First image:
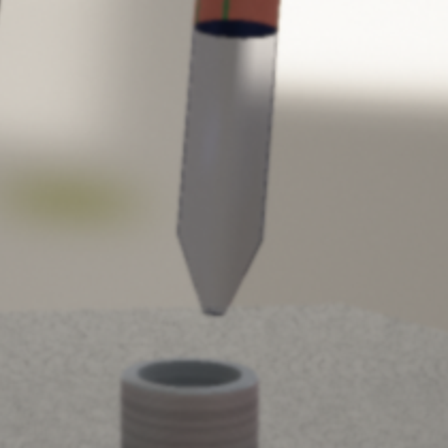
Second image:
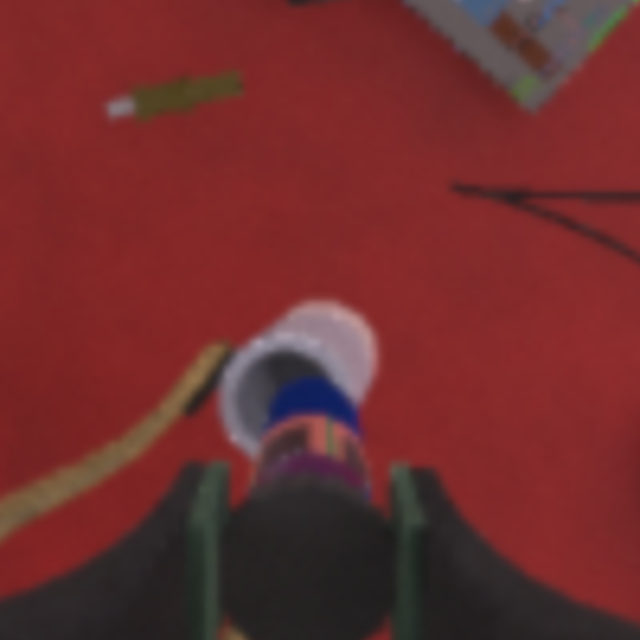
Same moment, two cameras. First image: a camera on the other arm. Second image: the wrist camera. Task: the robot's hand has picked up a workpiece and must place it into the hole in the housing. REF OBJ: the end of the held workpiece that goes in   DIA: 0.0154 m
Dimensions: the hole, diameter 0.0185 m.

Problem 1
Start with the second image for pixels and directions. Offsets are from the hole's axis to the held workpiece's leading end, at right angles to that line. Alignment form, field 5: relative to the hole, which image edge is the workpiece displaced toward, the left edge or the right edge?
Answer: Right edge
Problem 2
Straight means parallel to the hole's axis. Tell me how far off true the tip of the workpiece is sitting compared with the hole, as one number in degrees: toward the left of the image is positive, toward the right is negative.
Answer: 6°
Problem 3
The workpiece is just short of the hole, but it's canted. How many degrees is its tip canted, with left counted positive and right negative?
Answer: +6°
